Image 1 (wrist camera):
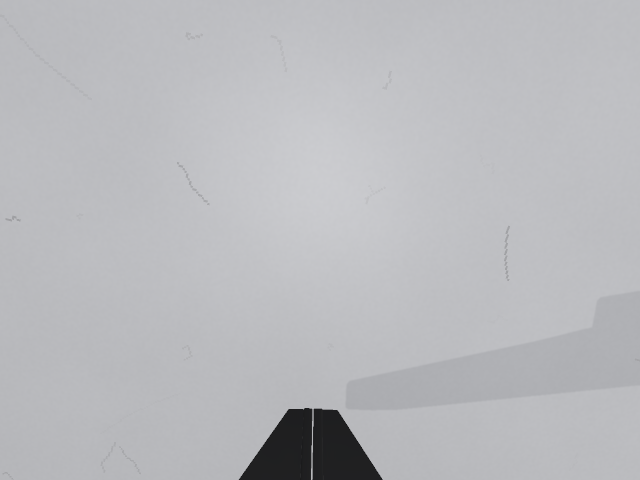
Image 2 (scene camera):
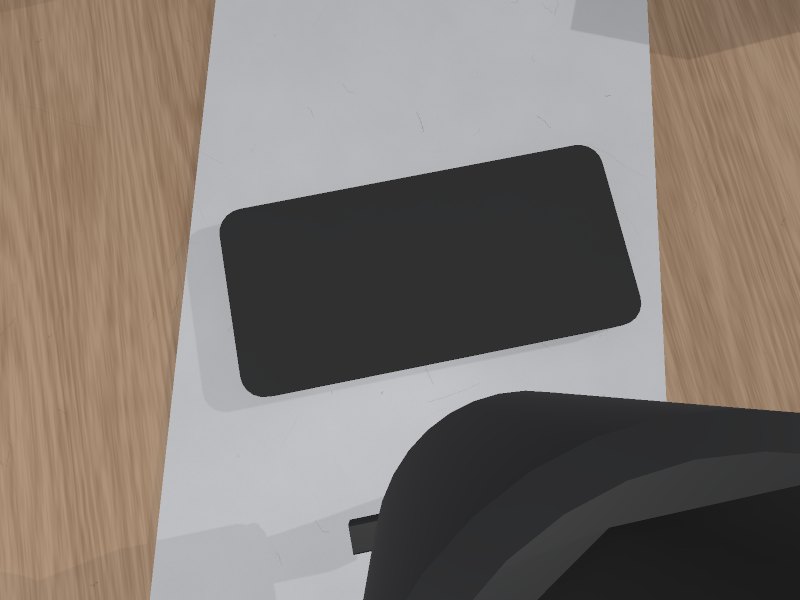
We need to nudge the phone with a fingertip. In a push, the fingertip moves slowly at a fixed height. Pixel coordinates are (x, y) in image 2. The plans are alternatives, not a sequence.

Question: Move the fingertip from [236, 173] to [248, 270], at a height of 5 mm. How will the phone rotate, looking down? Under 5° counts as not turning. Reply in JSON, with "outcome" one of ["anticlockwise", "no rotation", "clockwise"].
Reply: {"outcome": "anticlockwise"}

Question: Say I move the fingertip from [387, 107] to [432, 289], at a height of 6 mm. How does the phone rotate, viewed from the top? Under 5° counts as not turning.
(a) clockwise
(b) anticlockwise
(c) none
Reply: c

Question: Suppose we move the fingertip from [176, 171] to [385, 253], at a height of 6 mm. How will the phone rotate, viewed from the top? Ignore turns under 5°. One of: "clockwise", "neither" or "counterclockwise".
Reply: counterclockwise

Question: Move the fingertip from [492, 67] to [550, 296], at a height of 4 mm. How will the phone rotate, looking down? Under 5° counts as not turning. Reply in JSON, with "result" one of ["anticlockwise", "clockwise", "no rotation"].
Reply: {"result": "clockwise"}

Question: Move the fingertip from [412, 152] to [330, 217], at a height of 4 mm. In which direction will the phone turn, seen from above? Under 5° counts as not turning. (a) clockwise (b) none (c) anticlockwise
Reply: c

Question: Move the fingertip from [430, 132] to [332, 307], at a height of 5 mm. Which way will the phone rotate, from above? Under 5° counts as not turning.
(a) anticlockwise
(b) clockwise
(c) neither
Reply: a

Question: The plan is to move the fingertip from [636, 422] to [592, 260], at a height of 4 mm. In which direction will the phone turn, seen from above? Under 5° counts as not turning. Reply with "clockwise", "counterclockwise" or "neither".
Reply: counterclockwise

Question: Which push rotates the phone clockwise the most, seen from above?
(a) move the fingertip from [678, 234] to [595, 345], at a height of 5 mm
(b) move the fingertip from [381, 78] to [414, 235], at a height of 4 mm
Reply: (a)

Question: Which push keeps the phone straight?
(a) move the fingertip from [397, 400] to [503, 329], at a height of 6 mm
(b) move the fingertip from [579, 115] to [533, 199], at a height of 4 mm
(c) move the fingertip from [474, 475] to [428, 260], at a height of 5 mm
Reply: (c)

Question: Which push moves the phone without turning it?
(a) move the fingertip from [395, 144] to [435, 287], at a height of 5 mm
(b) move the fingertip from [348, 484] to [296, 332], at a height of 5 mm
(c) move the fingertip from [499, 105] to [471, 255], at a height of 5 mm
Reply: (a)

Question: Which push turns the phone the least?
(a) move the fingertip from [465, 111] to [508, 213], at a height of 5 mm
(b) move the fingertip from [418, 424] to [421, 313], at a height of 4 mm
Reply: (b)
